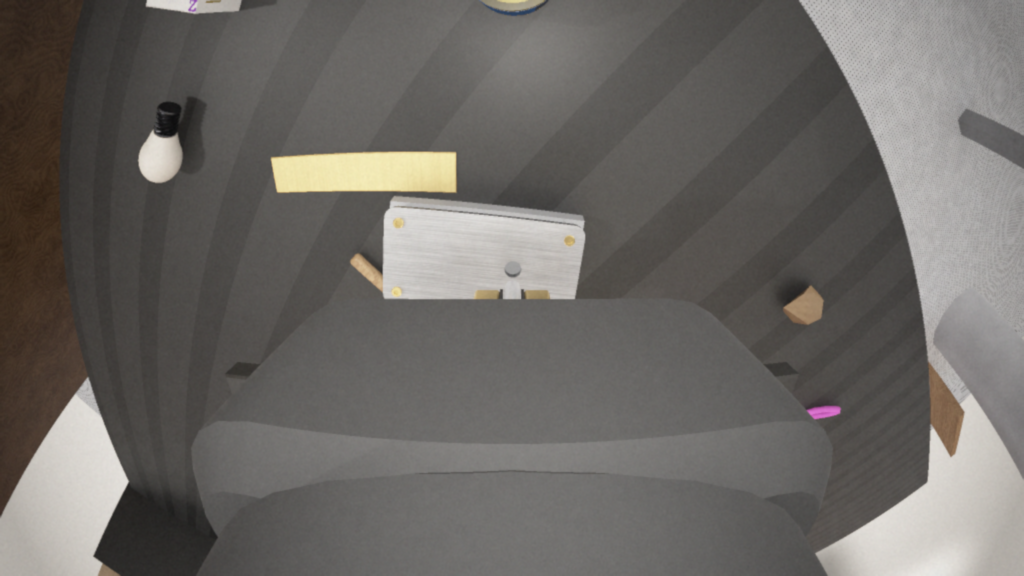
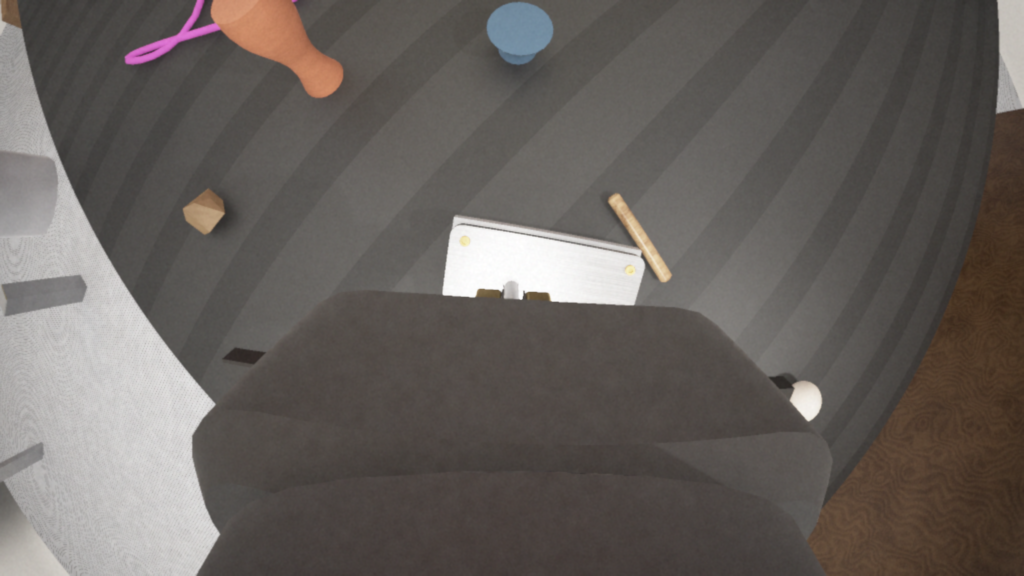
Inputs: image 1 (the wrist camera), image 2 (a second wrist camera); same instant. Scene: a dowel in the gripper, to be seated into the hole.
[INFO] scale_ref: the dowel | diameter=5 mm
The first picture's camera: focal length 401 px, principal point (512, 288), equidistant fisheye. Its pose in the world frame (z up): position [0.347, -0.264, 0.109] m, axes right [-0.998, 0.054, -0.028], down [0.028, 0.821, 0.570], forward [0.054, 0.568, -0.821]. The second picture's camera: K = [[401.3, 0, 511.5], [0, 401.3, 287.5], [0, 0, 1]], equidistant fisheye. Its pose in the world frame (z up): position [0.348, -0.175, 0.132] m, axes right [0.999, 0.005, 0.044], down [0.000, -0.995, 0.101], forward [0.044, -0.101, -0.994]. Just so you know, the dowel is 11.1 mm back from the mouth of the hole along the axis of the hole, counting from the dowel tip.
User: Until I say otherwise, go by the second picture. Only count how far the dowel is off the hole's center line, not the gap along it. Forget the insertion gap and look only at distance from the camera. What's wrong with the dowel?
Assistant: Too close to the camera.
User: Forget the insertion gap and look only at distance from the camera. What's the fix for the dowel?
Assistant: Move it away from the camera.
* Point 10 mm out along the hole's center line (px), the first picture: (512, 278)
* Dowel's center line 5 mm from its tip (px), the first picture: (512, 292)
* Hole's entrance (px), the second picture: (510, 284)
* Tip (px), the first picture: (512, 287)
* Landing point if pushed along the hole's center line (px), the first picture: (512, 277)
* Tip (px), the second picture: (511, 287)
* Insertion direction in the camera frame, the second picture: [0.00, -0.35, 0.94]
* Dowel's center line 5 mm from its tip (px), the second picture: (511, 292)
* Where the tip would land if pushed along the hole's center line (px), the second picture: (511, 276)
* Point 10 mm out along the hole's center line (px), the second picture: (510, 294)
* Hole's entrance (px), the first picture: (512, 269)
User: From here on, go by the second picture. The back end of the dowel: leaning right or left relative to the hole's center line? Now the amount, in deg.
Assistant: Right, 0.4°
